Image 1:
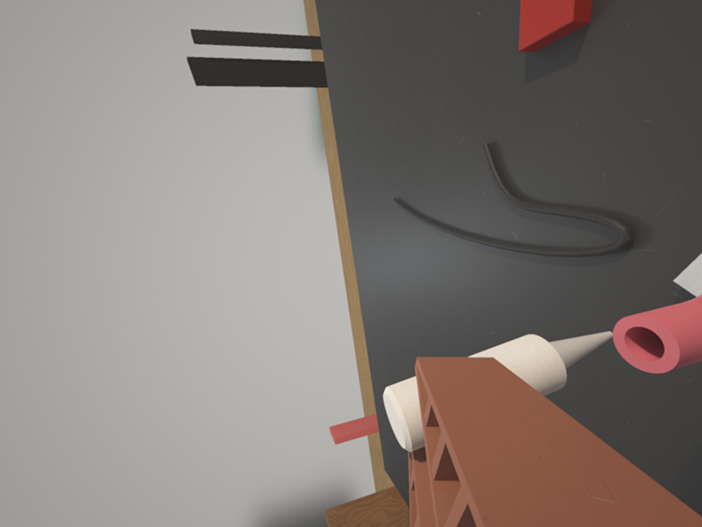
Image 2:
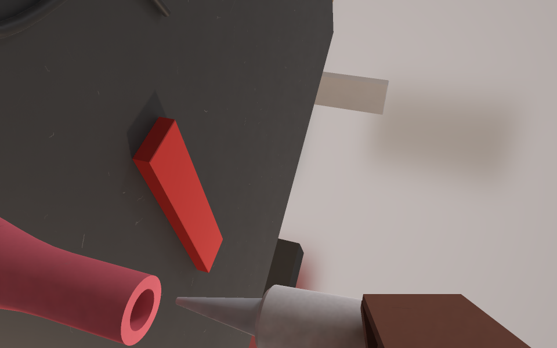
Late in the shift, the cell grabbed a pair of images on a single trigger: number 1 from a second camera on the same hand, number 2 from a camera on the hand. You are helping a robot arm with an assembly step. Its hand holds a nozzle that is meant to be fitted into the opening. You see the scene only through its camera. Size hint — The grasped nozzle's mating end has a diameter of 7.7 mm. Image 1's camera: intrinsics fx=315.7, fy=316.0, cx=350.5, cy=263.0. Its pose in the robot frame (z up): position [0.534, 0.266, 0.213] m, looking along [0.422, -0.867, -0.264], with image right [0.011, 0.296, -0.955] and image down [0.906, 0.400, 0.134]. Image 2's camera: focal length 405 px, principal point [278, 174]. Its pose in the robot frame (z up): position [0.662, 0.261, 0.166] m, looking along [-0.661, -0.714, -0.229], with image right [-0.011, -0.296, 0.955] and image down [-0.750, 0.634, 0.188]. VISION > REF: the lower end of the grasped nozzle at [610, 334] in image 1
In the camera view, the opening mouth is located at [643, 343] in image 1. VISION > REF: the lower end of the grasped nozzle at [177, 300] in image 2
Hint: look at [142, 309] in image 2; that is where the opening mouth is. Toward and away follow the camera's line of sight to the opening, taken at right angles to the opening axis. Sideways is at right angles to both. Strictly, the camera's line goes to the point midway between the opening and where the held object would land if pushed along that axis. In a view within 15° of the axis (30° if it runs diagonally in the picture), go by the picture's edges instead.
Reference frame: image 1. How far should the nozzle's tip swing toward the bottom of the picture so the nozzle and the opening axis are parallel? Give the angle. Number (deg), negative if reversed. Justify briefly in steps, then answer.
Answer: Tip at [610, 334]
50 mm back along its center line: [435, 403]
If it were straight, that would be at [437, 379]
The difference has a component of 22.3 px toward the bottom of the picture
At about 5.06 px/mm, that's 22.3 / 5.06 = 4.4 mm
Its tail end leans asin(4.4 / 50) = 5° that way, so its tip points toward the top of the picture
=> 5

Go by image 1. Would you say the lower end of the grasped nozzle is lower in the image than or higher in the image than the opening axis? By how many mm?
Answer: 4.1 mm higher

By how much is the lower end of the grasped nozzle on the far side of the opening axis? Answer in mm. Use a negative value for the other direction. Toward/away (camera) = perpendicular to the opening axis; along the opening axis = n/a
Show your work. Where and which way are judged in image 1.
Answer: Image 1: tip at [610, 334], opening at [643, 343]
Image 2: tip at [177, 300], opening at [142, 309]
Let g be the gap along the axis, d the offset away from image 1's camera, and s the offset downward in image 1
s ≈ -4.1 mm
In image 1 it looks 4.8 mm out along the axis: 0.59 g + 0.8 d + 0.03 s = 4.8
In image 2 it looks 6.1 mm out along the axis: 0.9 g - 0.2 d - 0.39 s = 6.1
Solving: g = 5.5 mm, d = 2.1 mm
=> 2.1

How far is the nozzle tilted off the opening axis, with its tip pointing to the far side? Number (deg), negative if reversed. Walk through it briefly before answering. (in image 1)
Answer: Tip at [610, 334]
50 mm back along its center line: [435, 403]
If it were straight, that would be at [437, 379]
The difference has a component of 11.4 px to the far side
At about 1.94 px/mm, that's 11.4 / 1.94 = 5.9 mm
Its tail end leans asin(5.9 / 50) = 7° that way, so its tip points to the near side
=> -7

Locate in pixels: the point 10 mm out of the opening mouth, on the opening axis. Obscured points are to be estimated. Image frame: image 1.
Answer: [613, 352]

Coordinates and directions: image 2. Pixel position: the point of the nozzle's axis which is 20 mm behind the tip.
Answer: [265, 318]

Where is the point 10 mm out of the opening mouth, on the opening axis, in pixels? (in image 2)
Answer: [186, 322]

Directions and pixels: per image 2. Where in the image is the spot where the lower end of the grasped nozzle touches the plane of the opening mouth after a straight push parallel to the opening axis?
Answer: [154, 294]

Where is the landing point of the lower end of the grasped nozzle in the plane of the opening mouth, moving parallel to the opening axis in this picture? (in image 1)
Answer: [625, 330]

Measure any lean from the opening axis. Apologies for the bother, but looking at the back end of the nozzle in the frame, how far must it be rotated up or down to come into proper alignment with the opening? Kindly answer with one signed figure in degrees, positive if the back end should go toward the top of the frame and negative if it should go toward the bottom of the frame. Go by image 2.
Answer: -4°

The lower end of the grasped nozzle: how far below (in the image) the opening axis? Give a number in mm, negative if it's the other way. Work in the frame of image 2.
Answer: -3.6
